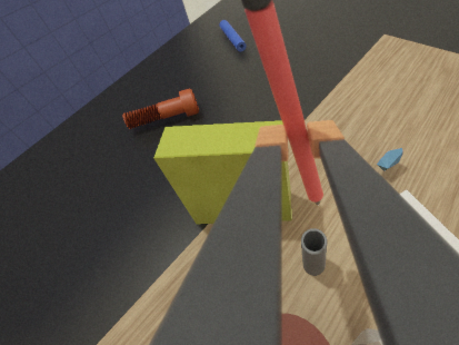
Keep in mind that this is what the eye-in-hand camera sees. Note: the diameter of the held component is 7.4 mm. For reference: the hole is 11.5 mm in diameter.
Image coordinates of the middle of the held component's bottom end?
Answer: (318, 205)
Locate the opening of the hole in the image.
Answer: (314, 240)
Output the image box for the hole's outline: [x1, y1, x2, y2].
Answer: [303, 230, 324, 251]
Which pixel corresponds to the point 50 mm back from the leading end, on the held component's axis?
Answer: (299, 140)
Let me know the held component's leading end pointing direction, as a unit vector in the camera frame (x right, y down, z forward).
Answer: [0.23, 0.66, 0.71]
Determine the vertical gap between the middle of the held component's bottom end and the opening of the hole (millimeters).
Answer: 26.7 mm
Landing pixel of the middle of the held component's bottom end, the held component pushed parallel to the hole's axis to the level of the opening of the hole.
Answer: (318, 229)
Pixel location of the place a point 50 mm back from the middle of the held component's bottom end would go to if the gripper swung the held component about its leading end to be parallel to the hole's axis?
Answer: (320, 138)
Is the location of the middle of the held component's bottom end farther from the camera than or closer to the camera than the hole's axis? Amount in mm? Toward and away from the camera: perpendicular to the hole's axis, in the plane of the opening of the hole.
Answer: Farther, 6.7 mm
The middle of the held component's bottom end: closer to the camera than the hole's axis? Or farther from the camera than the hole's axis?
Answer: Farther
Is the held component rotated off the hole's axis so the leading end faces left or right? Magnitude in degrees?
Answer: Right, 9.0°
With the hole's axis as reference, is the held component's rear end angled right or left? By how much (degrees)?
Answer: Left, 9.0°
